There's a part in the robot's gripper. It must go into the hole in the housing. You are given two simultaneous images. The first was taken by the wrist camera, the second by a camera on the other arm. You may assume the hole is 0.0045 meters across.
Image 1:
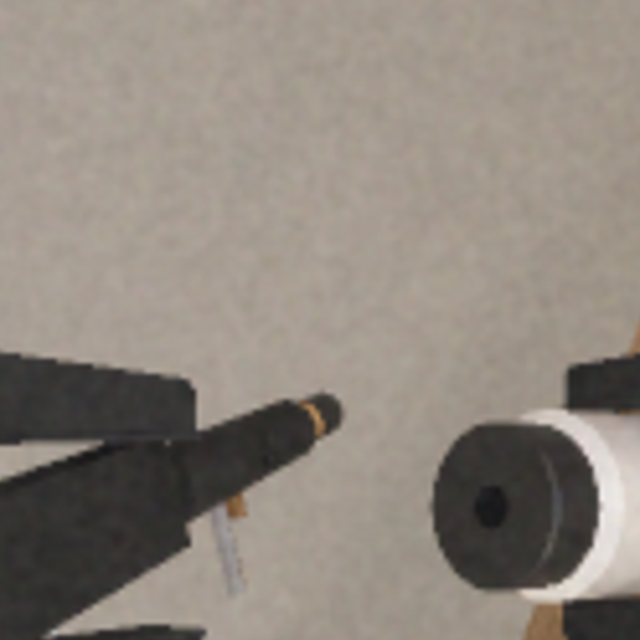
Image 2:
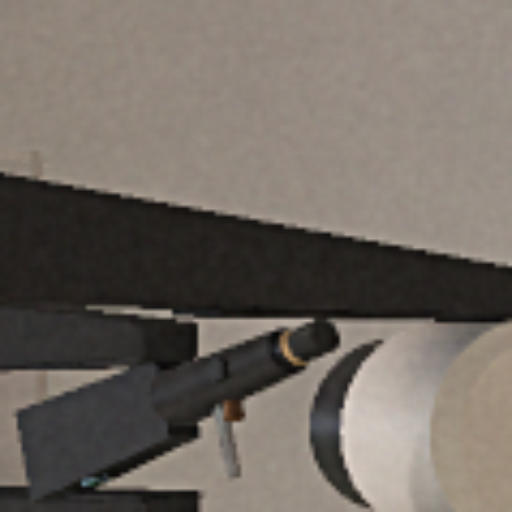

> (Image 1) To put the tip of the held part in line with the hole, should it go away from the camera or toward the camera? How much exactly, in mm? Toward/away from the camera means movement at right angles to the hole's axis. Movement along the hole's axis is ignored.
Toward, 3.8 mm

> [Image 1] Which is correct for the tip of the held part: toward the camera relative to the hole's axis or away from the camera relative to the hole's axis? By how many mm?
Away, 3.8 mm

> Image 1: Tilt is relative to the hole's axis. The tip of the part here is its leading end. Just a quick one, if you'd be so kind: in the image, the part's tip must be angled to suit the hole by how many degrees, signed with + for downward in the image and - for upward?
+17°

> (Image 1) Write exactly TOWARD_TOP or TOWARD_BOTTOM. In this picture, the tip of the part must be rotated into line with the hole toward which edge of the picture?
TOWARD_BOTTOM

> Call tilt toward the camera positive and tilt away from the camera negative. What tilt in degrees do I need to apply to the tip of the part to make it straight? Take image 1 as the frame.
+13°

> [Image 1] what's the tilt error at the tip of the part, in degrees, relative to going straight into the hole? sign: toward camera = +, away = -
-13°
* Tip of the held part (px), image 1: [326, 411]
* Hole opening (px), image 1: [491, 507]
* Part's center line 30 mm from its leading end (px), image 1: [107, 515]
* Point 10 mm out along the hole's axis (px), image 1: [419, 508]
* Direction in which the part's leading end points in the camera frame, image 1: [0.34, -0.29, 0.90]
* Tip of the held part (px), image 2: [325, 335]
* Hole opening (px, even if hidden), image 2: [390, 424]
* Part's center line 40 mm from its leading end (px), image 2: [86, 437]
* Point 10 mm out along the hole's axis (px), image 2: [335, 421]
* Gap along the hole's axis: 18.4 mm
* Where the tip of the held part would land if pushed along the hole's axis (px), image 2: [424, 334]
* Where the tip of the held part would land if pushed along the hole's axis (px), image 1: [464, 418]
